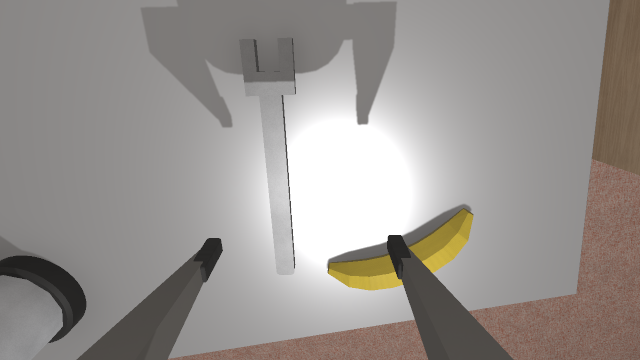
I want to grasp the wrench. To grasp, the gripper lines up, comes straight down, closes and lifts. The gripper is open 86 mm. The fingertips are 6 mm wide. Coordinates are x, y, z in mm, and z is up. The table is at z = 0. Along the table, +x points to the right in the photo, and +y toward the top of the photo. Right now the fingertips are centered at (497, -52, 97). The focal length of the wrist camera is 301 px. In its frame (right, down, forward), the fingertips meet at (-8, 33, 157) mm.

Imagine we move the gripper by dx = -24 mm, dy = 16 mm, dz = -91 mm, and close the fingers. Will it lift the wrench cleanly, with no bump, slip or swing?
Yes

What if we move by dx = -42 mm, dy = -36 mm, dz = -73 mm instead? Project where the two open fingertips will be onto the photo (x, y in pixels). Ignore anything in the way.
(203, 232) and (311, 230)

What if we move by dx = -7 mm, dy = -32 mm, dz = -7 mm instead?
(220, 285) and (367, 282)

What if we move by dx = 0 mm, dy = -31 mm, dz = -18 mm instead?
(237, 271) and (376, 268)

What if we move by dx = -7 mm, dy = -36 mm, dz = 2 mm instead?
(216, 302) and (370, 299)

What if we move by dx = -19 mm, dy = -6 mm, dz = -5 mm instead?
(190, 249) and (348, 246)

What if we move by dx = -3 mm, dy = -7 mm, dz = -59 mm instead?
(244, 206) and (364, 204)

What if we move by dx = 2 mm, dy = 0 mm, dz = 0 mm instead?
(226, 244) and (391, 241)

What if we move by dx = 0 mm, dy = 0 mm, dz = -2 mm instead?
(223, 242) and (386, 239)
